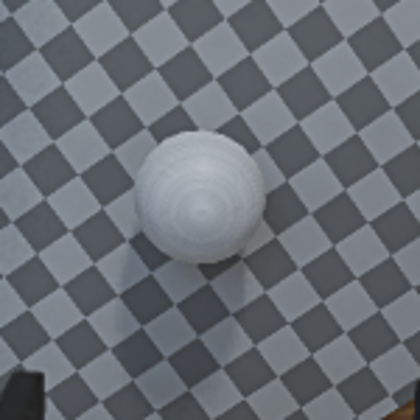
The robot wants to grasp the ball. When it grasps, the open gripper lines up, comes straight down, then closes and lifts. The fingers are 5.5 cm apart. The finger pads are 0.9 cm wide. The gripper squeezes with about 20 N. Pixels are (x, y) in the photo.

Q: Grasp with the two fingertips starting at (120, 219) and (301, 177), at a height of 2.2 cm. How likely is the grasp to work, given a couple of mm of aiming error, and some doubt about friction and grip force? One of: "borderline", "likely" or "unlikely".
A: likely
